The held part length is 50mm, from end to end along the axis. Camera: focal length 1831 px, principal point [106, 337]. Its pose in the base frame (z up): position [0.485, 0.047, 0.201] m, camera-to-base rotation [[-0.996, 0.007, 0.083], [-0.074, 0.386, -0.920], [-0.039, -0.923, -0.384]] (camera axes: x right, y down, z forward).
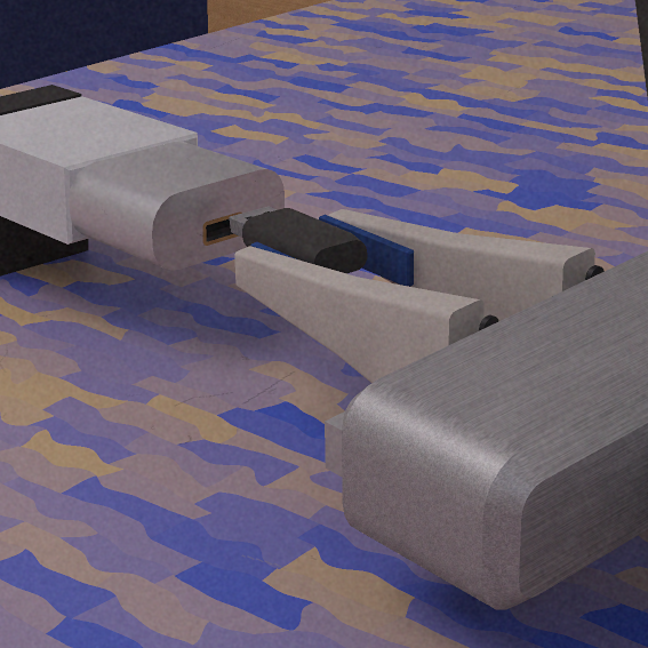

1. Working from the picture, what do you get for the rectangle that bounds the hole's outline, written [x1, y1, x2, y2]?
[205, 215, 240, 242]
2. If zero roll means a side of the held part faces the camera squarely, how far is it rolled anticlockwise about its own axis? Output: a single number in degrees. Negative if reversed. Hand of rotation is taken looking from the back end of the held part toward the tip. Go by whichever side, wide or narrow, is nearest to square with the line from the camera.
+36
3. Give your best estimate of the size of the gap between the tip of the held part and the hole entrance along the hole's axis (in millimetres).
9.5
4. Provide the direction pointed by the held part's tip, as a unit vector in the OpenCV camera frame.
[-0.37, -0.25, 0.90]
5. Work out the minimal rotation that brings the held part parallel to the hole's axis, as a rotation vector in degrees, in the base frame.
[-4, -4, 15]
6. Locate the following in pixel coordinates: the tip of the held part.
[249, 219]
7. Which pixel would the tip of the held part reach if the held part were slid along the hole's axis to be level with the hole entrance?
[226, 210]
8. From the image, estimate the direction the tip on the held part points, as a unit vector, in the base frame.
[0.44, -0.89, -0.10]
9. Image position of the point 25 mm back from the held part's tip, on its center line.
[293, 238]
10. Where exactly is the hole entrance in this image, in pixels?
[223, 228]
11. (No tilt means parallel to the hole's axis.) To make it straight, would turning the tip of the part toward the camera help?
Yes
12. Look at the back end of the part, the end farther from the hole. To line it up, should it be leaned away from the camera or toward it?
Away
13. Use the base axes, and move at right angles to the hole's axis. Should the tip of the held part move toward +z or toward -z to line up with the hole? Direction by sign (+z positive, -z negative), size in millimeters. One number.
-4.7
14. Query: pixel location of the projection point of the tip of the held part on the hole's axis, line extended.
[246, 237]
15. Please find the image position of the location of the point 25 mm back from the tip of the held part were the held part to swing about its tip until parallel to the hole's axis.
[314, 242]
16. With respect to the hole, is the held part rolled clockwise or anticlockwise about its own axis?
Anticlockwise
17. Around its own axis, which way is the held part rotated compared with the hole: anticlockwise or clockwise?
Anticlockwise
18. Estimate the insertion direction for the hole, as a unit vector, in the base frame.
[0.66, -0.75, 0.00]
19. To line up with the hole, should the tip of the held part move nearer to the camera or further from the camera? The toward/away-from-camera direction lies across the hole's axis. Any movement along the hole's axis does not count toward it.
Further
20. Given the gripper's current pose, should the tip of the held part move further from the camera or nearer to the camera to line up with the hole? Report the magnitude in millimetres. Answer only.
1.1 mm further
